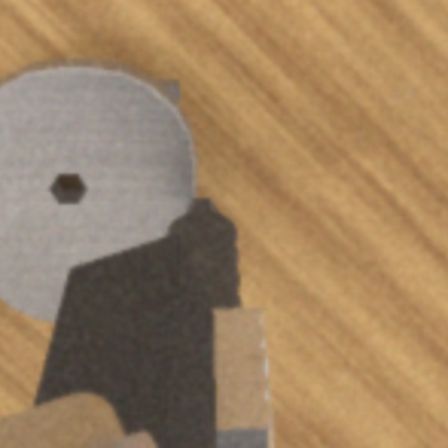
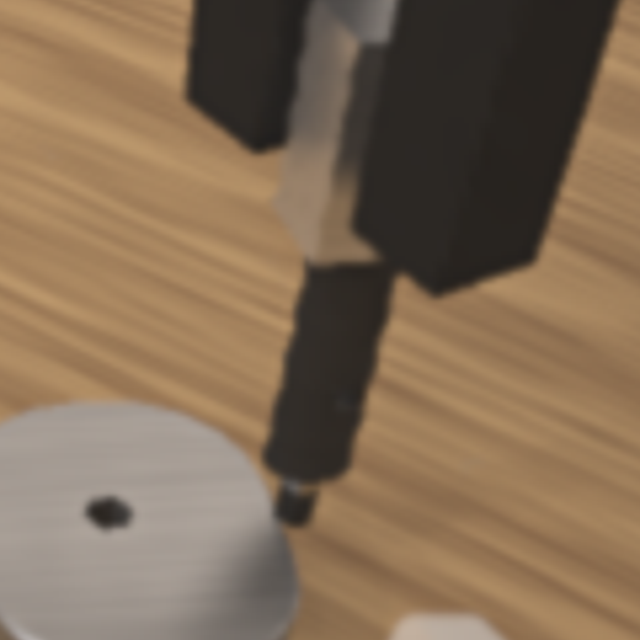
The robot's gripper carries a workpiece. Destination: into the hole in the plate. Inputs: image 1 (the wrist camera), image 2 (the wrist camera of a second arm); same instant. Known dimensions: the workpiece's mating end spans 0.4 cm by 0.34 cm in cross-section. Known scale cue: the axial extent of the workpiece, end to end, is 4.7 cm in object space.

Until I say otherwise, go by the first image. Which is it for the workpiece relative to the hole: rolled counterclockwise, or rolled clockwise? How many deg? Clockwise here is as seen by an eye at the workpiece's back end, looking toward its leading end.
counterclockwise, 4°

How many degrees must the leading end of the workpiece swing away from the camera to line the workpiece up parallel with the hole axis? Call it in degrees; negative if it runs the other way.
0

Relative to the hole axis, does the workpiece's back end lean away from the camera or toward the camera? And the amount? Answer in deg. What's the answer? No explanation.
0°
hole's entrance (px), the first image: (68, 189)
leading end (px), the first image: (202, 210)
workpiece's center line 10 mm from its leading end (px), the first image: (202, 251)
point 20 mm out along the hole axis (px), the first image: (48, 274)
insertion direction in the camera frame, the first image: [0.01, -0.31, 0.95]
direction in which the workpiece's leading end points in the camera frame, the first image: [0.01, -0.31, 0.95]
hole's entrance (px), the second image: (109, 513)
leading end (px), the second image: (292, 514)
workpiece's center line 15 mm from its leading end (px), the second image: (327, 375)
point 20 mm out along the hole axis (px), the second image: (140, 321)
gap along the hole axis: 1 mm
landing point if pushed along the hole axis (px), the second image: (291, 519)
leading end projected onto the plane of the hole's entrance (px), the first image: (202, 208)
